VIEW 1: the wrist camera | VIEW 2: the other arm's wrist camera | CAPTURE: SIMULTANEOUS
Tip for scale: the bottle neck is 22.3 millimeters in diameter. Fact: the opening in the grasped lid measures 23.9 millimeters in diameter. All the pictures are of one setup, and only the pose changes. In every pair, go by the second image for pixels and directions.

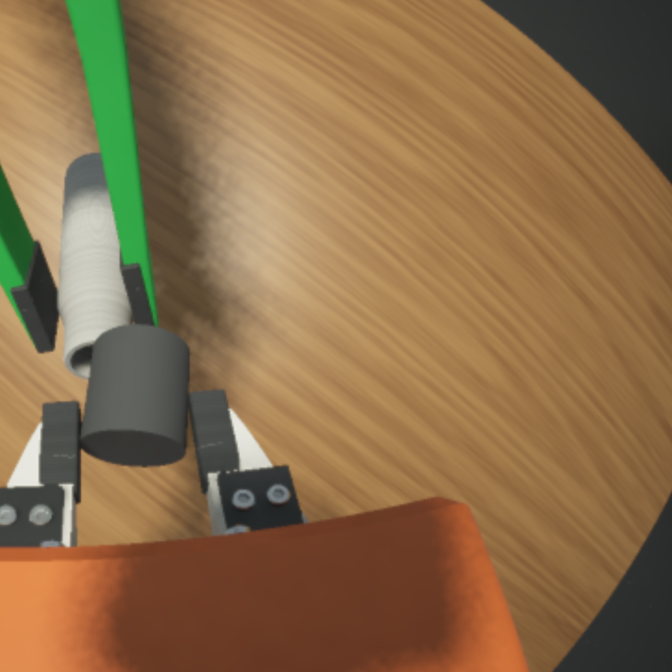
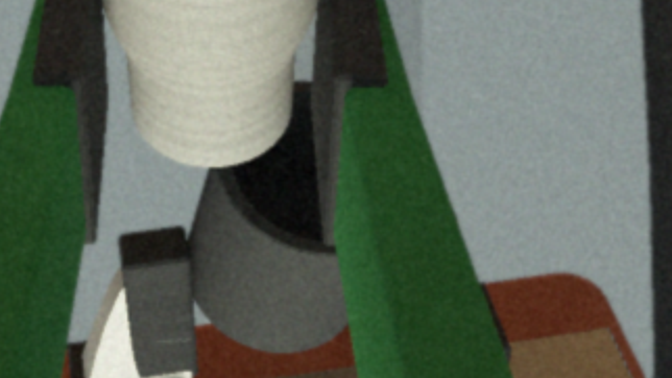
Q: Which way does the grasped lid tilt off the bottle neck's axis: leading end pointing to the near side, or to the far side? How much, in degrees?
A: near side, 3 degrees

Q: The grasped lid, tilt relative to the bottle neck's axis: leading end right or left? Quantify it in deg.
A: right, 10 degrees
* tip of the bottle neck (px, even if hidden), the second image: (211,103)
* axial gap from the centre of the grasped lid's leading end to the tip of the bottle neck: 4.2 mm

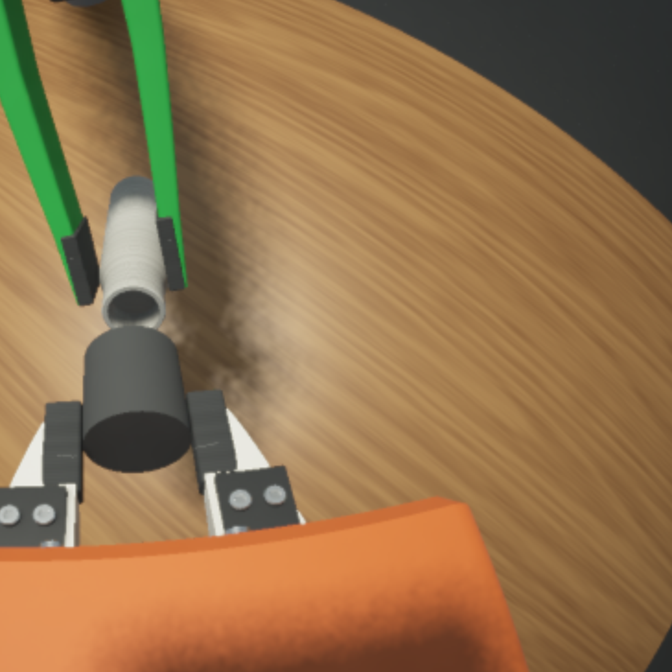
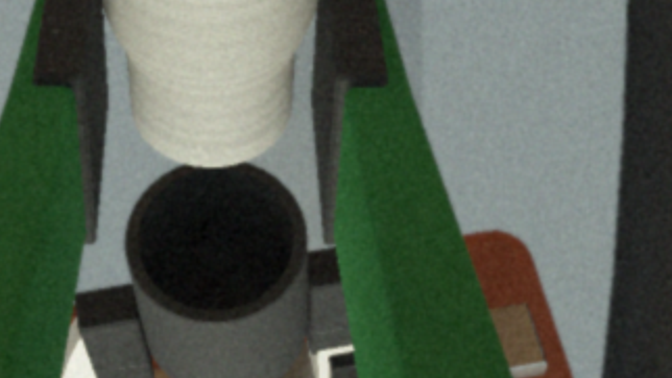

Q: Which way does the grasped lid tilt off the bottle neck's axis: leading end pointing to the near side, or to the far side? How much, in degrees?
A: near side, 6 degrees

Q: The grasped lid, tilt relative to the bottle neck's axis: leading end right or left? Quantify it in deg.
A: left, 3 degrees
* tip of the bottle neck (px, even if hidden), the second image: (211,103)
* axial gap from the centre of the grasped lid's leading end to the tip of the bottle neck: 28.9 mm

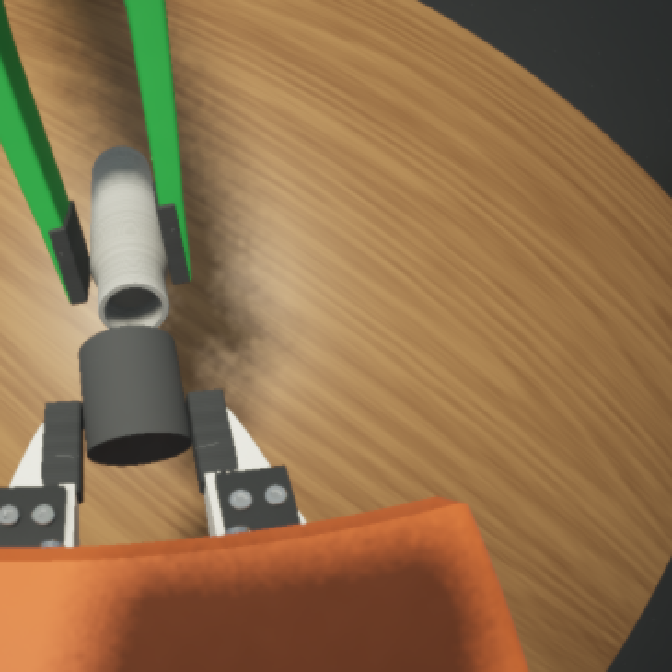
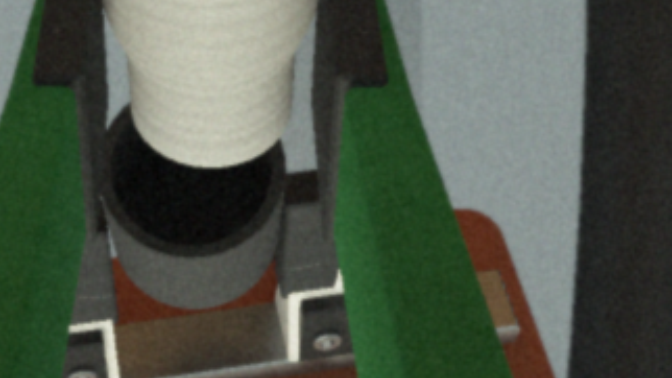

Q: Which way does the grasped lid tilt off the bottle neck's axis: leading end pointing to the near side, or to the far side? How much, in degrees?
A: near side, 17 degrees
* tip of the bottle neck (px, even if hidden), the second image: (211,103)
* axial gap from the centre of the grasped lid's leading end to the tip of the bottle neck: 15.8 mm

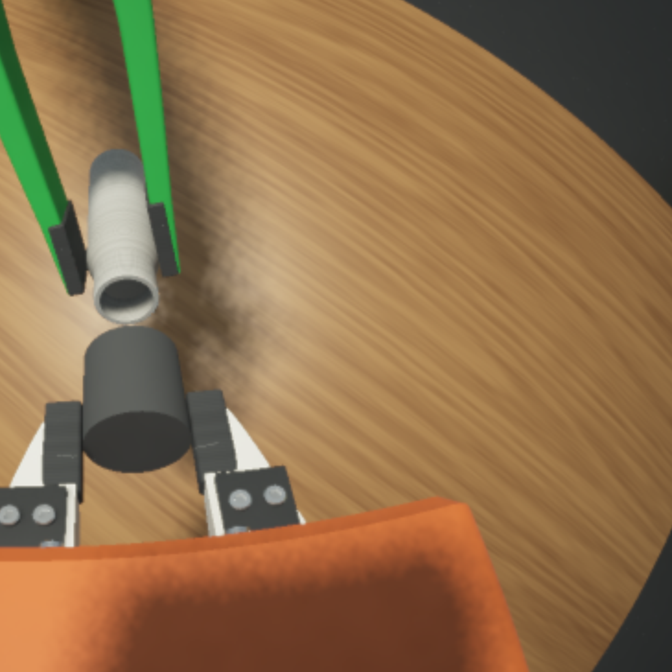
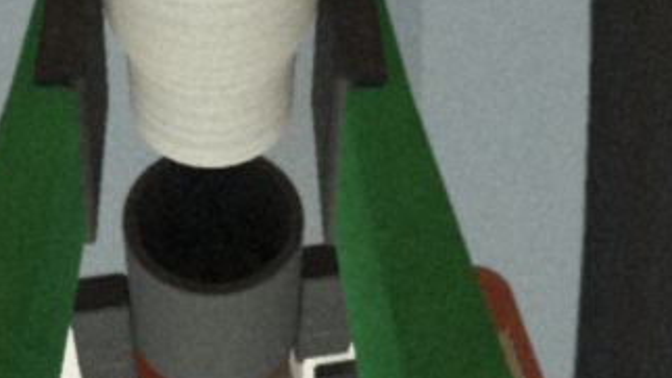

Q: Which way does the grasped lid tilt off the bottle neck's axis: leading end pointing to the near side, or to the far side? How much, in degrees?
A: 0 degrees

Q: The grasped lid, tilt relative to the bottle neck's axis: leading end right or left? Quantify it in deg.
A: 0 degrees
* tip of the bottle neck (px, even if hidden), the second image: (211,103)
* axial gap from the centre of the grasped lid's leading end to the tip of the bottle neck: 27.7 mm

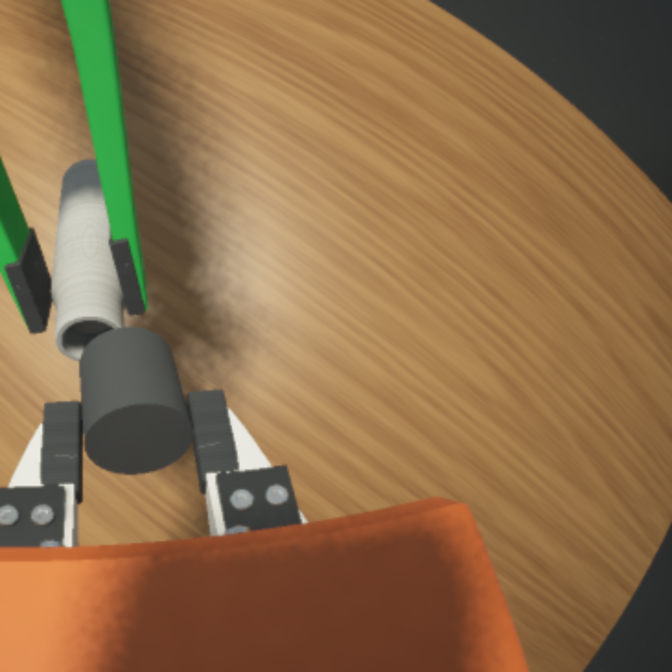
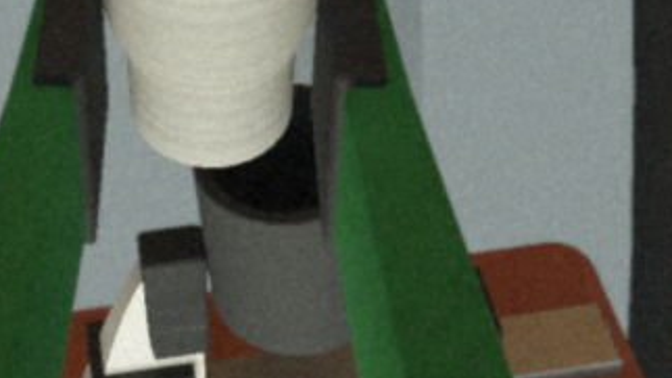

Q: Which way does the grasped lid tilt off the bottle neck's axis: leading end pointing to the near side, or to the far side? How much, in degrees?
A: far side, 7 degrees

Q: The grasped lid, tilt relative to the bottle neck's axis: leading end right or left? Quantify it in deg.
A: left, 5 degrees
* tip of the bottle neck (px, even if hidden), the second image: (211,103)
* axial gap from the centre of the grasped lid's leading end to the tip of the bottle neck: 11.7 mm
